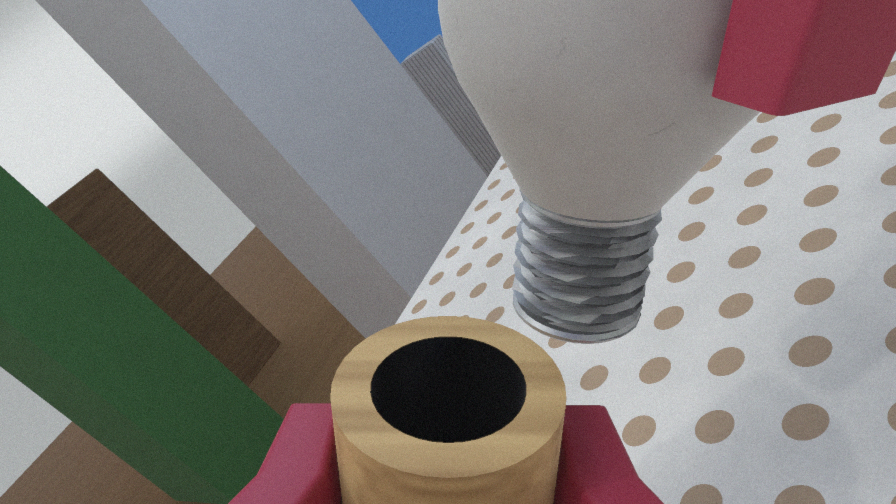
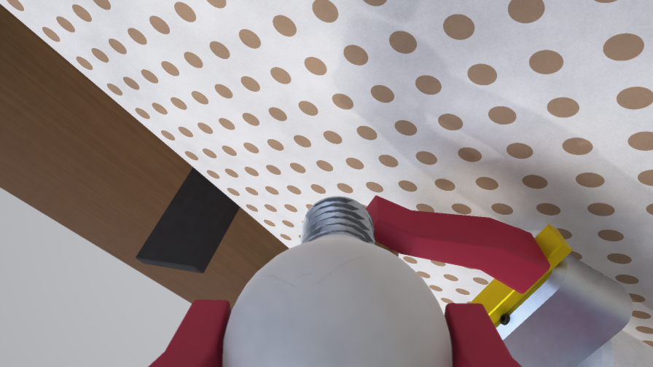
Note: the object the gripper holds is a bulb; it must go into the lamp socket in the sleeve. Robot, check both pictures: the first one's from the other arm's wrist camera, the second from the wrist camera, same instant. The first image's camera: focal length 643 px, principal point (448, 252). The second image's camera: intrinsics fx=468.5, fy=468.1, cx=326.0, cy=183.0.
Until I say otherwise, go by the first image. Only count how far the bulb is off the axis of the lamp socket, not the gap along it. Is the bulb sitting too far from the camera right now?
Yes
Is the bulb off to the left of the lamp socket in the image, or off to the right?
It's off to the right.
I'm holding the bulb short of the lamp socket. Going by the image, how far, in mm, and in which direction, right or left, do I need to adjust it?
22.0 mm, left
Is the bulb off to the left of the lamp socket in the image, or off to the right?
It's off to the right.
